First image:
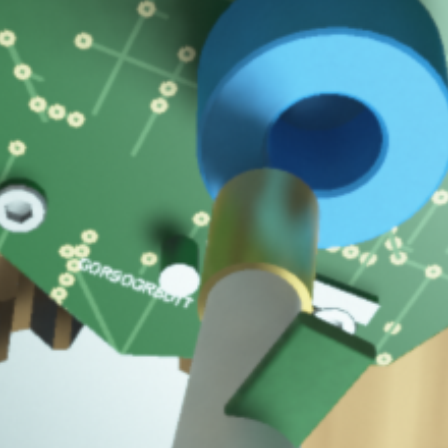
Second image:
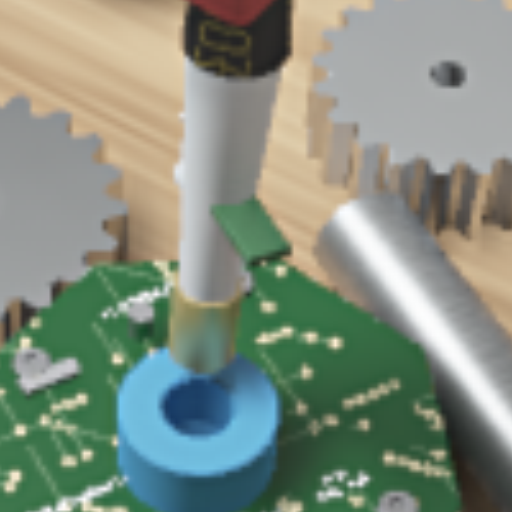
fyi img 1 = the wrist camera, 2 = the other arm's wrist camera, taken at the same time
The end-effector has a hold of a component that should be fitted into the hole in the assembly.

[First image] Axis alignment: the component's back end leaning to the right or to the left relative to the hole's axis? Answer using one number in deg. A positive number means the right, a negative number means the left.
-5
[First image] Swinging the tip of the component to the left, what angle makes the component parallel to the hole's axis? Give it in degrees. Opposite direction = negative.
5
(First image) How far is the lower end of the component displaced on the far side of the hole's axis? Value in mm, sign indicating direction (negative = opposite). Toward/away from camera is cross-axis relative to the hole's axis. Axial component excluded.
3
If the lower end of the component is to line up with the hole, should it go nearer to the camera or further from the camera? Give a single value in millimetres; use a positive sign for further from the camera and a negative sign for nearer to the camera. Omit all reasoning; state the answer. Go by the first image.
-3
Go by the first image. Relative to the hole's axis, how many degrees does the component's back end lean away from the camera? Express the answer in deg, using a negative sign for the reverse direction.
0
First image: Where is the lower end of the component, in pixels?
(266, 211)
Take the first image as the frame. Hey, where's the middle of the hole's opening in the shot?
(325, 146)
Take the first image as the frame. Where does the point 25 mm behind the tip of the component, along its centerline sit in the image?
(241, 412)
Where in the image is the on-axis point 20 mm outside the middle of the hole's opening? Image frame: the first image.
(336, 294)
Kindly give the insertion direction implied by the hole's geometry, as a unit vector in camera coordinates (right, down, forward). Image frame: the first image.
[0.10, -0.70, 0.70]
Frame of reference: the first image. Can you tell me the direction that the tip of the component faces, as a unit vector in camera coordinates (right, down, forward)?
[0.19, -0.71, 0.68]
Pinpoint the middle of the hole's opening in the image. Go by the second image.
(198, 406)
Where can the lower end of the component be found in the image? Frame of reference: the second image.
(200, 349)
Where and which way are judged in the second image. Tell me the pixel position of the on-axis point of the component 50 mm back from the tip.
(234, 54)
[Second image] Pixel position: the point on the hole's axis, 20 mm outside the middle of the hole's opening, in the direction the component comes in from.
(203, 310)
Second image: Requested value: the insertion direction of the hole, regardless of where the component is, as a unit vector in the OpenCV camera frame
[0.04, 0.66, 0.75]
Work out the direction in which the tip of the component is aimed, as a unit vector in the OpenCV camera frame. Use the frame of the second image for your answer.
[-0.01, 0.72, 0.70]
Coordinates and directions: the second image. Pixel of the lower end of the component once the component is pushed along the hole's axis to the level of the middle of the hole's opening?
(199, 370)
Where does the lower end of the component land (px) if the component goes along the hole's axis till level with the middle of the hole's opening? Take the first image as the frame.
(265, 180)
